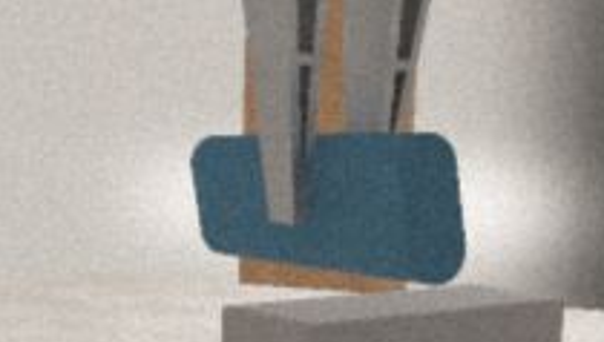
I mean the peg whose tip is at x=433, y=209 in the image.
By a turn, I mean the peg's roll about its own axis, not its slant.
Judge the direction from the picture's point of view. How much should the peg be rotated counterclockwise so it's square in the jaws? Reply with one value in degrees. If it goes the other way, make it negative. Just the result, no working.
-10.1
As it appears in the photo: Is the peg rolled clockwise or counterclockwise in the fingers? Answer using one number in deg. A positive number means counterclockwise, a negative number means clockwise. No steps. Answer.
+10.1
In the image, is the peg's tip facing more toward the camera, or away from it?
toward
